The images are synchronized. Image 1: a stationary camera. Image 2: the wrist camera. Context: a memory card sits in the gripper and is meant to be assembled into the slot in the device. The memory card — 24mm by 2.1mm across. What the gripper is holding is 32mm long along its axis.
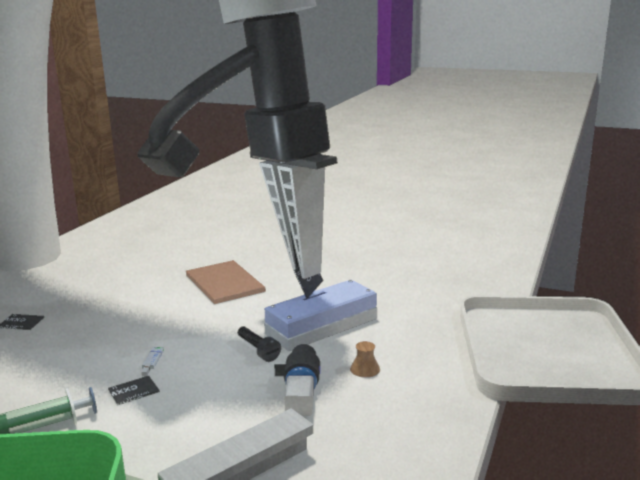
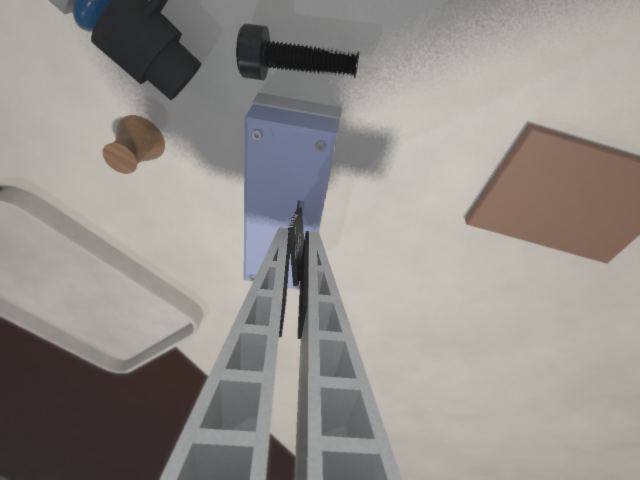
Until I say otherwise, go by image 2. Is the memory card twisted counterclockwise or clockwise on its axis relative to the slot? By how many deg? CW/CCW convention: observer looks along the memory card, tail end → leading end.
counterclockwise, 13°
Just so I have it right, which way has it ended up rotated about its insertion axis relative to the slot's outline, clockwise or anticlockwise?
Anticlockwise
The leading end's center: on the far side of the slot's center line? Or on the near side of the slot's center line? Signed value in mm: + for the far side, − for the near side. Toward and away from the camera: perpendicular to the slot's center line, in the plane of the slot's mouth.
2
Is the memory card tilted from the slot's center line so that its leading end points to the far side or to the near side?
far side
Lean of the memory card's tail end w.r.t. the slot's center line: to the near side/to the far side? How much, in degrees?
near side, 23°
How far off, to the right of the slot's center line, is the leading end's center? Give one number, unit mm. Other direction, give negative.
3
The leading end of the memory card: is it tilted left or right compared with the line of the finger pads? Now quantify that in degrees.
right, 6°
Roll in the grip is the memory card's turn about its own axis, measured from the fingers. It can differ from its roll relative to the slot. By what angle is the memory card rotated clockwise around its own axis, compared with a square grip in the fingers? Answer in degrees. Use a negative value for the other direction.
-11
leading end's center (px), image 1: (315, 289)
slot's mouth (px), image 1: (315, 296)
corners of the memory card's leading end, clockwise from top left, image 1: (322, 280), (323, 280), (307, 299), (306, 298)
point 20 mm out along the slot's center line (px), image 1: (314, 275)
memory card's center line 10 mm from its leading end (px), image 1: (311, 281)
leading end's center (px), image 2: (301, 233)
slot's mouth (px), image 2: (298, 222)
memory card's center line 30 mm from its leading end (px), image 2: (293, 255)
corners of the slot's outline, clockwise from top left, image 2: (297, 200), (304, 201), (298, 242), (292, 241)
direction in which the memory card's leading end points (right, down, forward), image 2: [0.06, -0.30, 0.95]
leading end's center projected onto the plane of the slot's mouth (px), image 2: (302, 226)
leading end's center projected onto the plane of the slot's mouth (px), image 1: (315, 294)
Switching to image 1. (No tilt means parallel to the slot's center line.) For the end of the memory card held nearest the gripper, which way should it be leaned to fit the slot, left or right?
right
